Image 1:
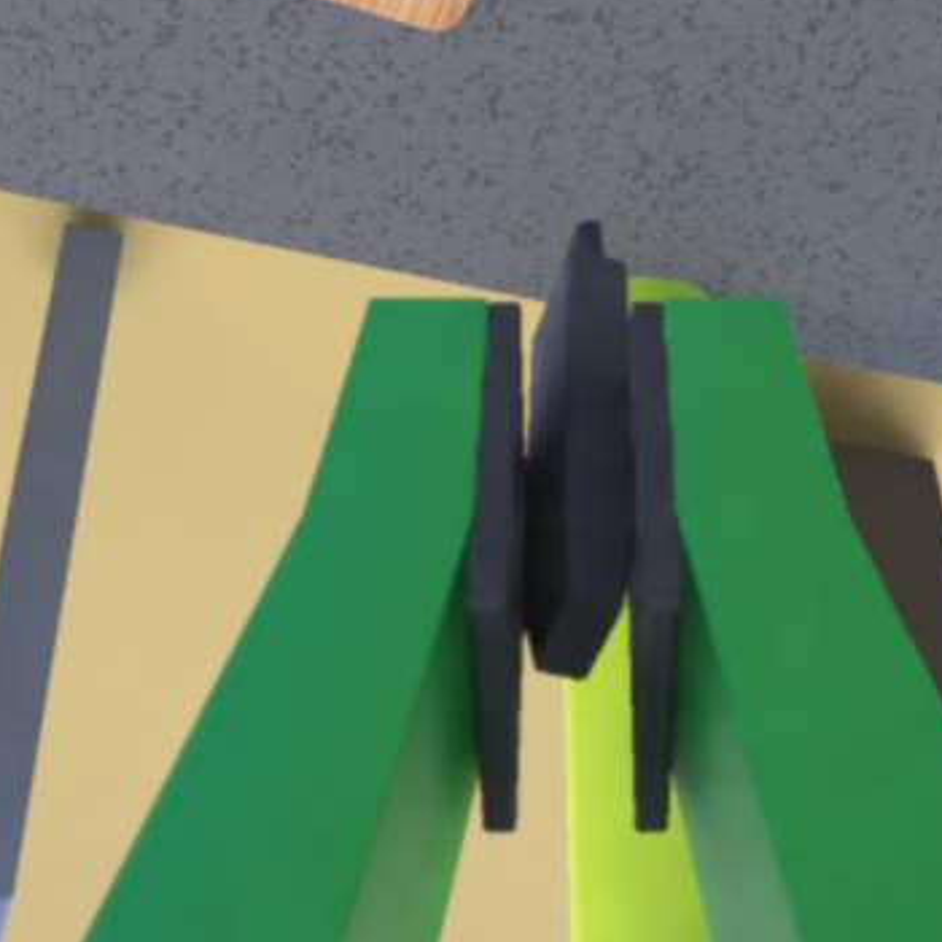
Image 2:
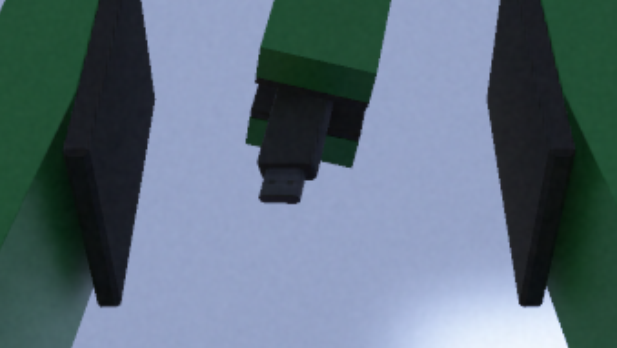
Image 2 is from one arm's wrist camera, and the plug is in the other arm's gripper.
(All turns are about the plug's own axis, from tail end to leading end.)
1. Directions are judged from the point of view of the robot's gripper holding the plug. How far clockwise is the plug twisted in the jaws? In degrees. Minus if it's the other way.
19

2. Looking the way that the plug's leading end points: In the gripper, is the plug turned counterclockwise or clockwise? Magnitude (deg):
clockwise, 19°
